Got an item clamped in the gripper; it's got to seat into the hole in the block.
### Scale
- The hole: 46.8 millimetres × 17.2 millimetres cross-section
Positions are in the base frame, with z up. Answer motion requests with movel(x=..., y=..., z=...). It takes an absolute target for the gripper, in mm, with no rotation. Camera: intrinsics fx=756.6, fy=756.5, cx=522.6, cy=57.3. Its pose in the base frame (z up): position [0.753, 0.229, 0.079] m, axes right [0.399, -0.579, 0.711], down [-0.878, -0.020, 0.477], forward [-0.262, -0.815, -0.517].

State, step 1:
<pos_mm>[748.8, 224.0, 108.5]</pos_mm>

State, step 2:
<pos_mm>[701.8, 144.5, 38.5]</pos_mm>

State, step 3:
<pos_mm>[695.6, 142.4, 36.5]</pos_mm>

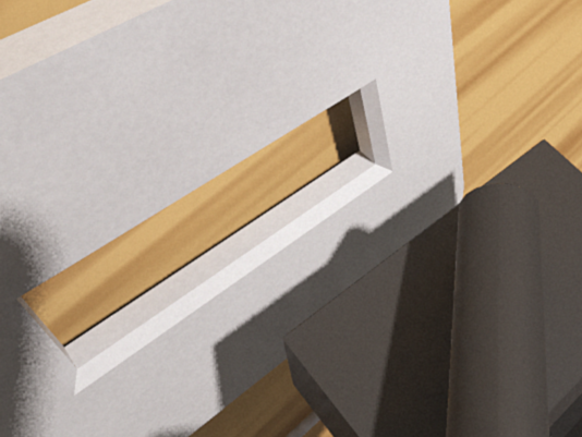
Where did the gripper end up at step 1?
[748.8, 224.0, 108.5]
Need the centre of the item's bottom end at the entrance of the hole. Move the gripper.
movel(x=691.9, y=162.2, z=19.8)
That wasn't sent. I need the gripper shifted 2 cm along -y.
movel(x=695.6, y=122.4, z=36.5)
